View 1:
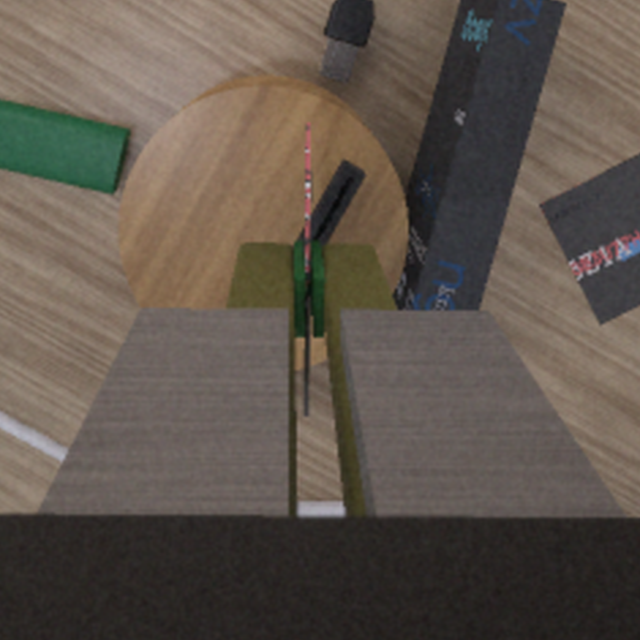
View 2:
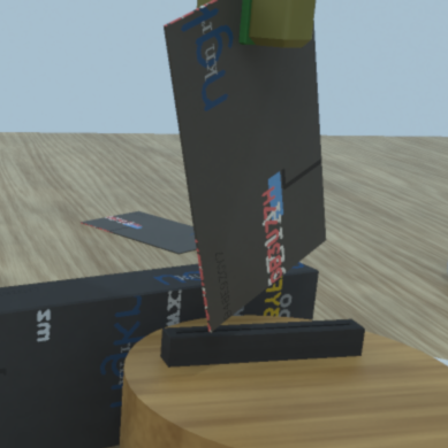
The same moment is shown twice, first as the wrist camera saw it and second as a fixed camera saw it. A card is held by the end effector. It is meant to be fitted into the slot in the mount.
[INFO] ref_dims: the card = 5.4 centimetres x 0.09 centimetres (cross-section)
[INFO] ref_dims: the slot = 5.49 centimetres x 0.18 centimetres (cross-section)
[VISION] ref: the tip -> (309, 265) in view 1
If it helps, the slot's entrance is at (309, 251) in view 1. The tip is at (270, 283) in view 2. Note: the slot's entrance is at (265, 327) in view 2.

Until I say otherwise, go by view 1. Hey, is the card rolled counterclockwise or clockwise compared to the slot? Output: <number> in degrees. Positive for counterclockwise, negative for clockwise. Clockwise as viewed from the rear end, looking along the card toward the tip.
29.1
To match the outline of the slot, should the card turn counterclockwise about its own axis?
no
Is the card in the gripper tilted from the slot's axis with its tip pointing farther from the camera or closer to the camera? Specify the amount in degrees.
19.8° farther
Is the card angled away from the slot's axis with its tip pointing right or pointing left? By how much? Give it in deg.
0.2° right
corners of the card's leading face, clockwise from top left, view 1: (308, 180), (311, 180), (310, 356), (307, 356)
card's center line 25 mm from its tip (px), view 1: (308, 264)
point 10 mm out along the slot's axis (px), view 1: (310, 261)
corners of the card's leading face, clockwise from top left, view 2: (212, 329), (321, 242), (323, 242), (214, 330)
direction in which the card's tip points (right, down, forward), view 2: [0.19, 0.83, 0.53]
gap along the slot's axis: 14 mm
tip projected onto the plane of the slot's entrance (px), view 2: (265, 327)
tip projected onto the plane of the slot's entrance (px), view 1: (308, 250)
